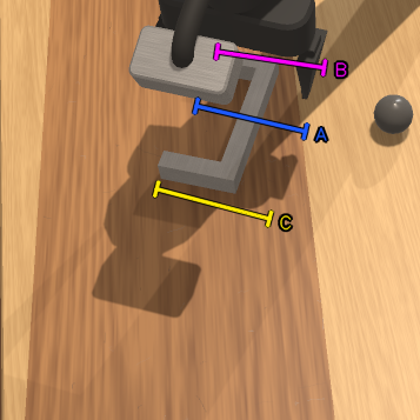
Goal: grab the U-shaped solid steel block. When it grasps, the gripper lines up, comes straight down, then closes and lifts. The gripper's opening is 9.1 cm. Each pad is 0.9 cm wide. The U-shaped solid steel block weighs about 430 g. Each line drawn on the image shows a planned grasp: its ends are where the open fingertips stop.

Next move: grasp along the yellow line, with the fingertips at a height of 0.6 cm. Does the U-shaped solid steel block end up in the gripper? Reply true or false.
false
